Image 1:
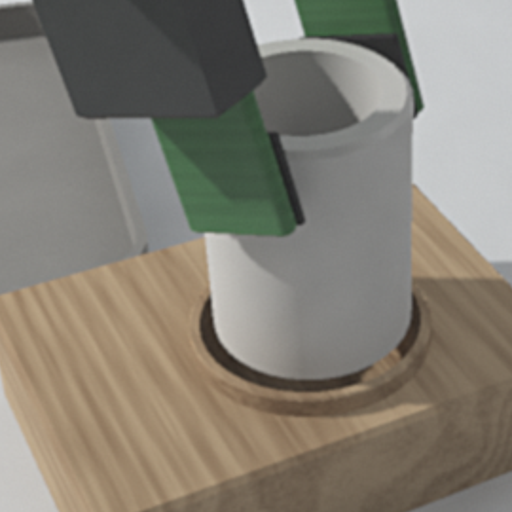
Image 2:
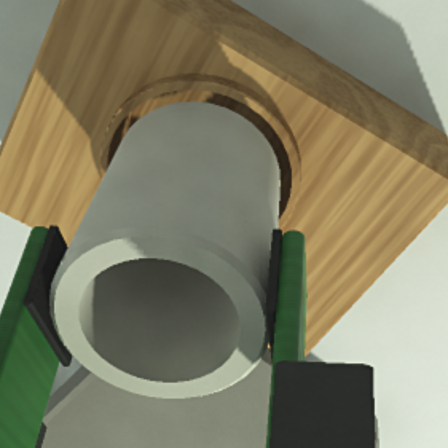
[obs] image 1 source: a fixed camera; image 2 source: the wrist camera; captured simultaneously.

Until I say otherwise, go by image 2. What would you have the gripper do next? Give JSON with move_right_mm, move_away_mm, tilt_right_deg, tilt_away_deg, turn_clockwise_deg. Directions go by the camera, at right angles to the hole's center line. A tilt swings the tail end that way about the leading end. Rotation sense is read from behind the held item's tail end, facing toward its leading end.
{"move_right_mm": 0.2, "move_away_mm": 0.6, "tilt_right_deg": -2, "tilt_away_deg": 1, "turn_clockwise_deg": 0}

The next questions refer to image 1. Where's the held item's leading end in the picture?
[313, 311]

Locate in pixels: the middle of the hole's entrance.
[310, 317]

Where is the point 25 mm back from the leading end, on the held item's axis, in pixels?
[308, 212]

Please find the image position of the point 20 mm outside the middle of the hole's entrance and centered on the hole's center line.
[307, 238]

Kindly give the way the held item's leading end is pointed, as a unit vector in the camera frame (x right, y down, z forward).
[-0.03, 0.77, 0.63]

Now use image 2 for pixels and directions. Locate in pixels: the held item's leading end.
[197, 179]

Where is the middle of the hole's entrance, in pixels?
[198, 177]

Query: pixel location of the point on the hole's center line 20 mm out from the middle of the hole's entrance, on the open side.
[184, 223]

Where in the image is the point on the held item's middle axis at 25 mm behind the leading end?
[181, 238]

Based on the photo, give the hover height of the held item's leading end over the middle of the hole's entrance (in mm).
2

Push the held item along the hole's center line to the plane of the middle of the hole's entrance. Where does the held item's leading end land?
[198, 175]

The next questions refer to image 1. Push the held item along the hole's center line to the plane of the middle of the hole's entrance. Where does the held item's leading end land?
[313, 318]

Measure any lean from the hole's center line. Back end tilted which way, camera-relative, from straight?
Toward the camera.

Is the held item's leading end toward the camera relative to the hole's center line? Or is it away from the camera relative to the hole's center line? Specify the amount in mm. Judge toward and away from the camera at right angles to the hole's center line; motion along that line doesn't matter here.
0 mm
